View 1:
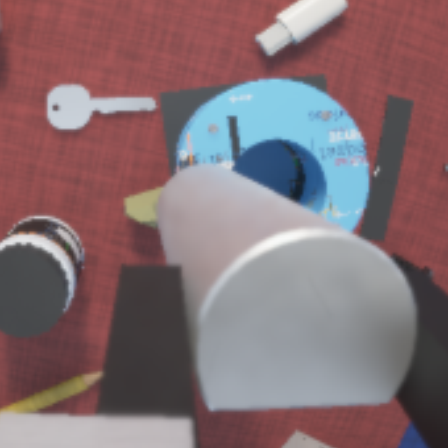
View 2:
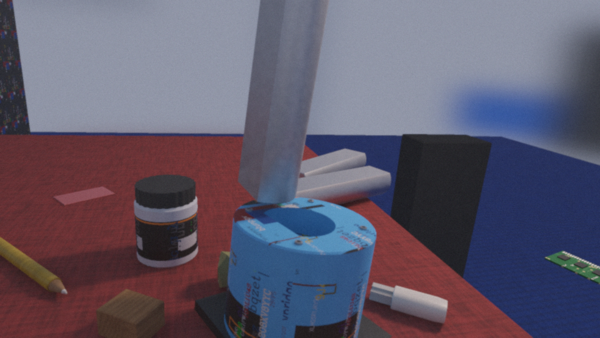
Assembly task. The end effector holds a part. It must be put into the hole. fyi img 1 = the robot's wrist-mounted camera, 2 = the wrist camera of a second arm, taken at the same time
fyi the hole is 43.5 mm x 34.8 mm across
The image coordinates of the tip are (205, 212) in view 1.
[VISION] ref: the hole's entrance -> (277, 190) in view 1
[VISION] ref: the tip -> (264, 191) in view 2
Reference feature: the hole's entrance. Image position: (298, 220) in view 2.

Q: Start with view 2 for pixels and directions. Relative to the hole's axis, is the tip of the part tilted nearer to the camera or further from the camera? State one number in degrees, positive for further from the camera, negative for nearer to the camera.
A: 3

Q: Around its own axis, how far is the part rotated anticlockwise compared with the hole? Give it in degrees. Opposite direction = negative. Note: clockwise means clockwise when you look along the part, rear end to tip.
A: -10

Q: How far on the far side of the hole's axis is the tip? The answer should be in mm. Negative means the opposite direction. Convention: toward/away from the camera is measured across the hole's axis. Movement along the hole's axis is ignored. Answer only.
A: 22.2

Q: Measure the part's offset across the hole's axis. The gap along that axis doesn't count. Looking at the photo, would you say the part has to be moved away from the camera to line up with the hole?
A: No

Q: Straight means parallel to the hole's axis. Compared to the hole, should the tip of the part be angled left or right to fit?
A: Right.

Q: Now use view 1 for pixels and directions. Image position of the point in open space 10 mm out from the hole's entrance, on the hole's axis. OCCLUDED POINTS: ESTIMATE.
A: (281, 193)

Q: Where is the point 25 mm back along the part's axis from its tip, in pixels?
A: (214, 223)

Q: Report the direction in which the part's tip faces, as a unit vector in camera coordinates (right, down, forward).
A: [-0.07, -0.25, 0.97]

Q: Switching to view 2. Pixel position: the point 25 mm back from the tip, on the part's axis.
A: (269, 153)

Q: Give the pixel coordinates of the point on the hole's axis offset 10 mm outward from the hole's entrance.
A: (300, 204)

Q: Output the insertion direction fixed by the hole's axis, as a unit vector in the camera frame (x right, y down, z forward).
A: [-0.13, 0.96, 0.24]

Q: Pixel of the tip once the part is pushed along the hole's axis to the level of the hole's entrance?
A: (262, 203)

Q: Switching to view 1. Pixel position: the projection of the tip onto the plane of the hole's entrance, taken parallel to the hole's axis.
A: (204, 209)

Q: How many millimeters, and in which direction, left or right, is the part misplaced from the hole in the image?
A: 30.7 mm, left

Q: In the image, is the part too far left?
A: Yes

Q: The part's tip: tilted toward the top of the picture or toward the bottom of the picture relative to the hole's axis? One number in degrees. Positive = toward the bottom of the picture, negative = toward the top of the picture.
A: 0
